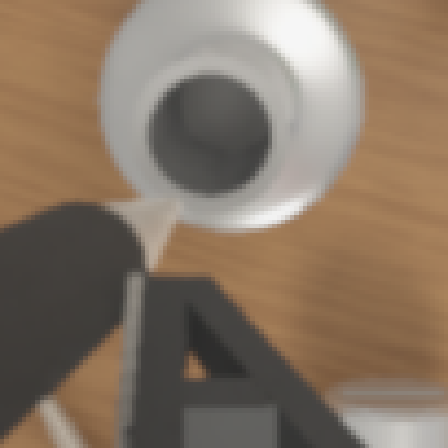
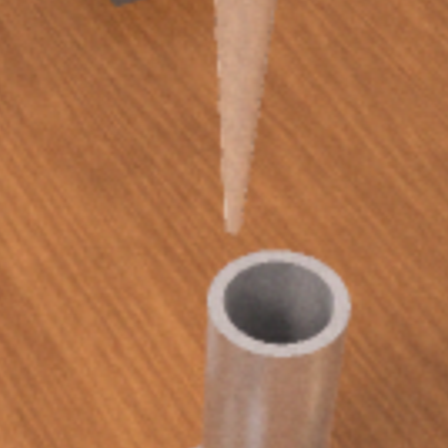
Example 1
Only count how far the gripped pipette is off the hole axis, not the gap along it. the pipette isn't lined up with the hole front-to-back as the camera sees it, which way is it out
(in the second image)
forward, toward the camera
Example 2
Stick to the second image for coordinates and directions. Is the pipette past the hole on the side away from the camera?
No
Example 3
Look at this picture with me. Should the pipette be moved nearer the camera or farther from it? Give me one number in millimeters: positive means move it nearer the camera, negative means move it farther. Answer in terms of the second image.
-2.8 mm
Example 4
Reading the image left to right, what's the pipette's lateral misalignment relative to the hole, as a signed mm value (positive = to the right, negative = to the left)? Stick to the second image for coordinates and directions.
-7.0 mm
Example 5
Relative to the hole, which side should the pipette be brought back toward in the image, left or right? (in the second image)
Right
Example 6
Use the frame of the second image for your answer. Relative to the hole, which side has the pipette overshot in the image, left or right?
Left
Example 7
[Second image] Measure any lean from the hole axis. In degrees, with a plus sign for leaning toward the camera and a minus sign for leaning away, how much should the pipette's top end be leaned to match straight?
+4°
